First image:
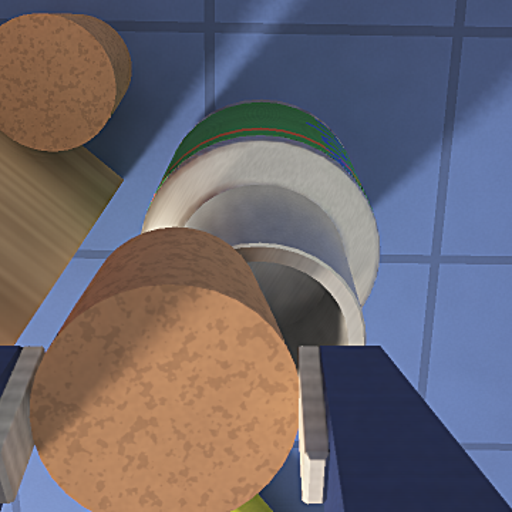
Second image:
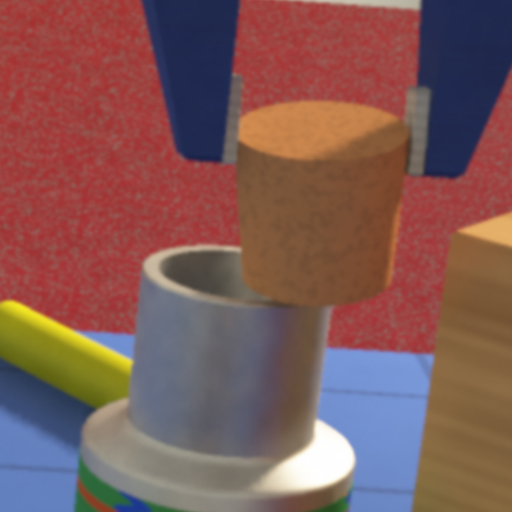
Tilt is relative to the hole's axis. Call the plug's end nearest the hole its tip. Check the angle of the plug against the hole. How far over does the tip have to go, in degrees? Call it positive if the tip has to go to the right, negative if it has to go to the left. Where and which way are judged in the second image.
-5.0°
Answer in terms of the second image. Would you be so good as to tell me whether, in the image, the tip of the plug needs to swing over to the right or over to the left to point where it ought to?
It needs to swing 5.0° over to the left.
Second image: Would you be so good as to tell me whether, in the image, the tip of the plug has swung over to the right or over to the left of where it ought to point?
It has swung 5.0° over to the right.
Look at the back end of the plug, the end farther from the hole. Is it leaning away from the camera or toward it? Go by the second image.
Toward it
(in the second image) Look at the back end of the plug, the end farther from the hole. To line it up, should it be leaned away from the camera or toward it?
Away
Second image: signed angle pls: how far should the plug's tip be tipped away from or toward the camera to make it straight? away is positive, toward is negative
-6.4°
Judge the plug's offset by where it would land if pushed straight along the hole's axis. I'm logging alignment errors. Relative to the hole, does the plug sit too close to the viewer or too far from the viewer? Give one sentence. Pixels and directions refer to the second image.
It sits too close to the viewer.
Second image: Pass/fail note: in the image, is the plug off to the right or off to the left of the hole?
Off to the right
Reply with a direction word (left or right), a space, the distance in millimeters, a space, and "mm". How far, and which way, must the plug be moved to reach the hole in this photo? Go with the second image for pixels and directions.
left 13.0 mm
